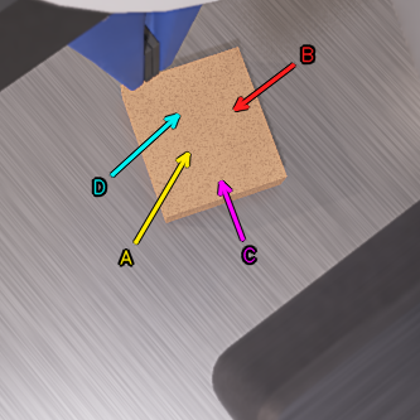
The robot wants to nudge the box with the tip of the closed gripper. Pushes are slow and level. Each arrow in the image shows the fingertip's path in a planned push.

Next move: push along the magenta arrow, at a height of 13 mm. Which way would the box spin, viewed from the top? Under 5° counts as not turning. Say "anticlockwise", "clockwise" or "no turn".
no turn
